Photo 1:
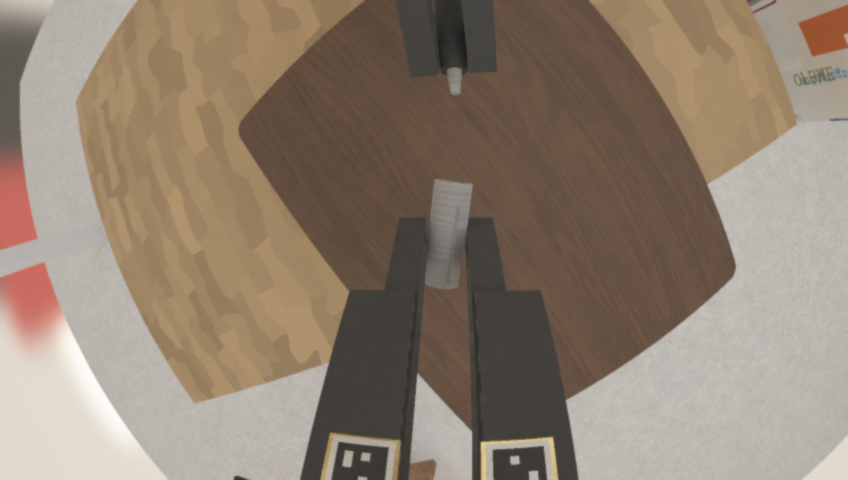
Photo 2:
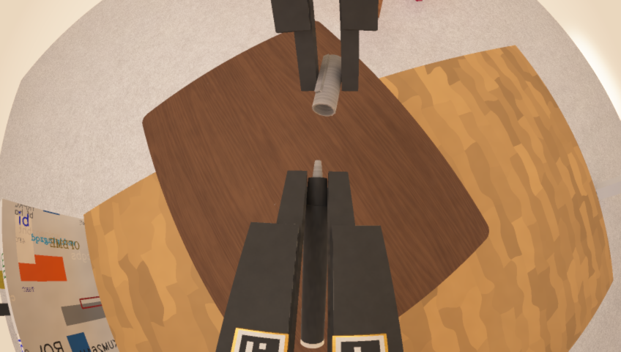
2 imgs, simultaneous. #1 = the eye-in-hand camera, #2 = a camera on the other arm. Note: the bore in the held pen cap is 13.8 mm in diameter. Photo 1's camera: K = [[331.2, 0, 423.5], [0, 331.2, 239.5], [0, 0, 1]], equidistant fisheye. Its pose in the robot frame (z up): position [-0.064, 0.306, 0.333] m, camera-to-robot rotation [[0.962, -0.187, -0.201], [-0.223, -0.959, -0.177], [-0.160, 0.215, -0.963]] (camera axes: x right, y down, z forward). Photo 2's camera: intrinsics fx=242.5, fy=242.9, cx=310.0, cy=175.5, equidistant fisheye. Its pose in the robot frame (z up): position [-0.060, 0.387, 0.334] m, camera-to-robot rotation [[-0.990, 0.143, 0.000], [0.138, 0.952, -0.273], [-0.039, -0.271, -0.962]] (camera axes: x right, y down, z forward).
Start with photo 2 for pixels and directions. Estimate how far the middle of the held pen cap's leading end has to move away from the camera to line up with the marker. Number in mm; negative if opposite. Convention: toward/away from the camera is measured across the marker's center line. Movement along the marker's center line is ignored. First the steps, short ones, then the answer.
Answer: Photo 2: leading end at [323, 110], marker at [318, 160]
Photo 1: leading end at [453, 181], marker at [455, 93]
Let g be the gap along the axis, d the offset away from photo 2's camera, and s the offset to the right in photo 2
s ≈ 3.0 mm
In photo 2 it looks 34.8 mm out along the axis: 0.98 g - 0.19 d = 34.8
In photo 1 it looks 37.4 mm out along the axis: 0.93 g + 0.36 d + 0.02 s = 37.4
Solving: g = 37.1 mm, d = 8.0 mm
Answer: -8.0
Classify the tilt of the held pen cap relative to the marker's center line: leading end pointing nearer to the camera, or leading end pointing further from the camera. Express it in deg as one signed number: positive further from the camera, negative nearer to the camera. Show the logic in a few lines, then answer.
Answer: Leading end at [323, 110]
30 mm back along its center line: [331, 77]
If it were straight, that would be at [324, 73]
The difference has a component of 2.9 px further from the camera
At about 0.69 px/mm, that's 2.9 / 0.69 = 4.2 mm
Its back end leans asin(4.2 / 30) = 8° that way, so its leading end points nearer to the camera
Answer: -8
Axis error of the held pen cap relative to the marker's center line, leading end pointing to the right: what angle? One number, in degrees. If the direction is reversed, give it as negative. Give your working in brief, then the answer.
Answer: Leading end at [323, 110]
30 mm back along its center line: [331, 77]
If it were straight, that would be at [324, 73]
The difference has a component of 7.1 px to the right
At about 1.36 px/mm, that's 7.1 / 1.36 = 5.2 mm
Its back end leans asin(5.2 / 30) = 10° that way, so its leading end points to the left
Answer: -10
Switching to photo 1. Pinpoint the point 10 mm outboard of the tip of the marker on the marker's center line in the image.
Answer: [456, 115]
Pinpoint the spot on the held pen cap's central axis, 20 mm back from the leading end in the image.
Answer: [447, 226]
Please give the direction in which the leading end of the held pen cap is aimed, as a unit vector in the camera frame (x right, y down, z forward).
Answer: [0.12, -0.96, -0.24]
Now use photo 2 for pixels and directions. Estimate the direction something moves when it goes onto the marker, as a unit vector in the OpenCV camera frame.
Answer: [-0.03, 0.99, -0.13]
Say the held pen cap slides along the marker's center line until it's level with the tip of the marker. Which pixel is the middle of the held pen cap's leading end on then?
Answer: [322, 163]
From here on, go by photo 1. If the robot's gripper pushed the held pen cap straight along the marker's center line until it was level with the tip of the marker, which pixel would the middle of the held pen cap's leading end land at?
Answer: [450, 100]
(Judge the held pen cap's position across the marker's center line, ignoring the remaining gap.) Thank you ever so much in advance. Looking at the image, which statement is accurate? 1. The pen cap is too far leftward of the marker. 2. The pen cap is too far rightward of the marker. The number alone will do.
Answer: 1
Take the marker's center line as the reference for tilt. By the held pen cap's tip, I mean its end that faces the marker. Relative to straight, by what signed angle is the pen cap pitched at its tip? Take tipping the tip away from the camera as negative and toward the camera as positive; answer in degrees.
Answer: +9°
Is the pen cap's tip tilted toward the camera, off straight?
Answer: Yes.
